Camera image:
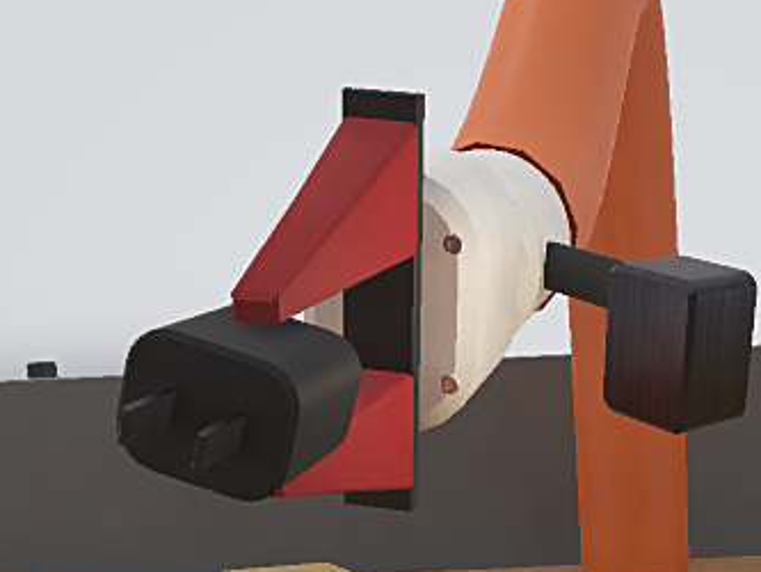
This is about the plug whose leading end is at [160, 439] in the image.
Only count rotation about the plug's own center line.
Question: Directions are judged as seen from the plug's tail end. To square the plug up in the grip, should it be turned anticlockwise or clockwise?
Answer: clockwise
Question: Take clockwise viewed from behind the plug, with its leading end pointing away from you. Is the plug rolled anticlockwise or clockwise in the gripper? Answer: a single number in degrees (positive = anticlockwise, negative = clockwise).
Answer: 12
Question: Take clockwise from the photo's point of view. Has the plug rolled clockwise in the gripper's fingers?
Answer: yes
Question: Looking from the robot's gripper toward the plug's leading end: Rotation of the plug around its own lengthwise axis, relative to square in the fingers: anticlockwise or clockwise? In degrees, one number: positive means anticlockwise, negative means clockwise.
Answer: 12
